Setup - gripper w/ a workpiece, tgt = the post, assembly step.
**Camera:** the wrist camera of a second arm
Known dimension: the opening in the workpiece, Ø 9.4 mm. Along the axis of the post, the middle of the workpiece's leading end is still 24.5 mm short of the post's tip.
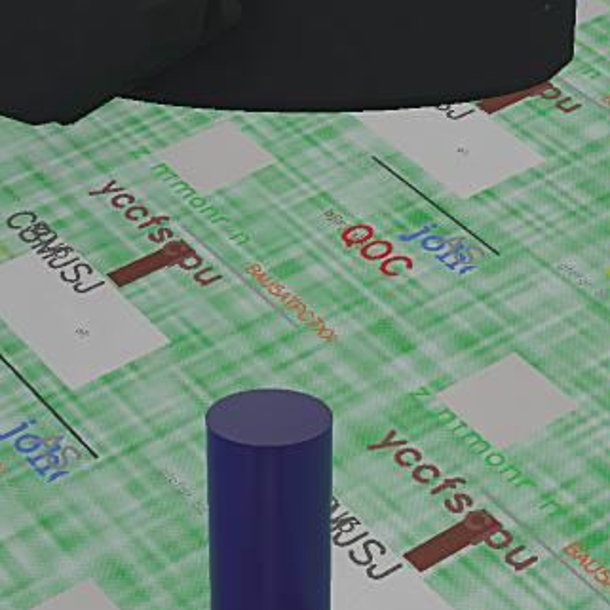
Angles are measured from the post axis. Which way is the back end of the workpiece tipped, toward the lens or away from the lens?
Away from the lens
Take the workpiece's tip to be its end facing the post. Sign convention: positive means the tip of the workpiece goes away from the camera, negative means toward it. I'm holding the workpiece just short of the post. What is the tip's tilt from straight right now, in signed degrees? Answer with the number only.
-7
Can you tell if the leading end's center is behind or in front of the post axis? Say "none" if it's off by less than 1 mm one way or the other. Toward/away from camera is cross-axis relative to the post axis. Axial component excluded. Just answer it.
none
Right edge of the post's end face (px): x=332, y=416
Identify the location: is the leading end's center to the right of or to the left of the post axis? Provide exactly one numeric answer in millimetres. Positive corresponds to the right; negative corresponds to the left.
3
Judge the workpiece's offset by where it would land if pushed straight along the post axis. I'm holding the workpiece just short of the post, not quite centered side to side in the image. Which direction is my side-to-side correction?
Leftward.
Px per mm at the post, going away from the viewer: 6.6
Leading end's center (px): x=308, y=62
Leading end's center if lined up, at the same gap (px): x=267, y=61
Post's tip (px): x=269, y=416
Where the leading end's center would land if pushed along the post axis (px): x=307, y=418
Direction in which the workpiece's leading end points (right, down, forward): [0.01, 0.91, 0.40]
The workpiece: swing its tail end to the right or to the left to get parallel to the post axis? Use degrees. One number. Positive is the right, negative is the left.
0
